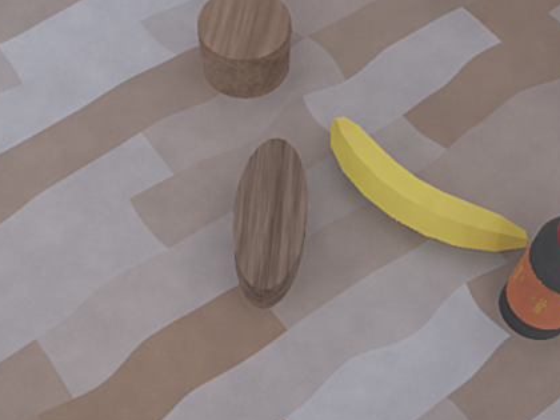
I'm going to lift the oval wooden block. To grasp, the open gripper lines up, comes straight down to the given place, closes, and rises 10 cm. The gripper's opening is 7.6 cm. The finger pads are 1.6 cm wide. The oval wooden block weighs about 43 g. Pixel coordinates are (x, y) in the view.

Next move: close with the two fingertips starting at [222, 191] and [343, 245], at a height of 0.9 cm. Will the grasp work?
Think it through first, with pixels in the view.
Way in: clear.
The fingers overlap it by 1.5 cm from their tips.
Width at the pads: 4.4 cm
Once gripped, the pads press on it head-on.
Weight: about 43 g
Center of mass: [270, 221], 0.8 cm horizontally from the middle of where it's gripped
The pads can hold that.
Answer: Yes
